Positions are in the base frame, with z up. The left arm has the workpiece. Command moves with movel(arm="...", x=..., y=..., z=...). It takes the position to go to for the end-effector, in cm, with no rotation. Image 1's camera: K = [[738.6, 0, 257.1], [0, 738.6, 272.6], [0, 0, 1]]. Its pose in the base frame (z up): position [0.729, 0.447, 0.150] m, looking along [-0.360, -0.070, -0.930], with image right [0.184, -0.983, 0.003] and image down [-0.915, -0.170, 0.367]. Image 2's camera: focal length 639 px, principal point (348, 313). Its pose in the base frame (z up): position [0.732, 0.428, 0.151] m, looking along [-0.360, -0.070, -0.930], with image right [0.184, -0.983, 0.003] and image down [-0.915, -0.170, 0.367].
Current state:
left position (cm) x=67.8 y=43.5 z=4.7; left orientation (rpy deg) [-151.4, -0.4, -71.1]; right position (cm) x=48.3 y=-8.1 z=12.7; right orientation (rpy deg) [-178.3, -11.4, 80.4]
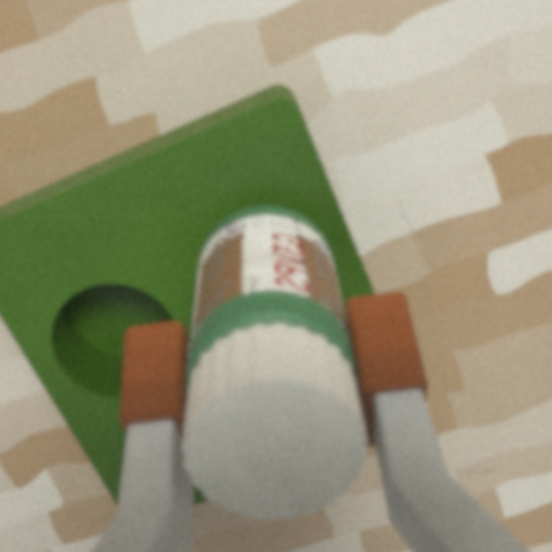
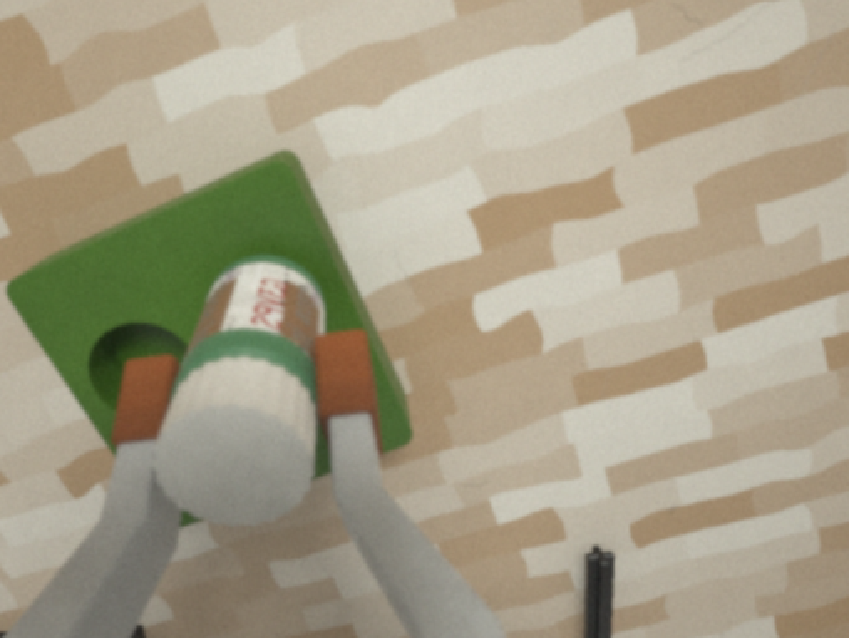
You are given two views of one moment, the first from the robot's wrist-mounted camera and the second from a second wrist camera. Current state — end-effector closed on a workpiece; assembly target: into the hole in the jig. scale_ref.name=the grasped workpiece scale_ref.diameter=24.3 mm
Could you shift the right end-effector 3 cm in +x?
movel(arm="right", x=51.3, y=-8.1, z=12.7)
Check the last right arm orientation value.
[-178.3, -11.4, 80.4]
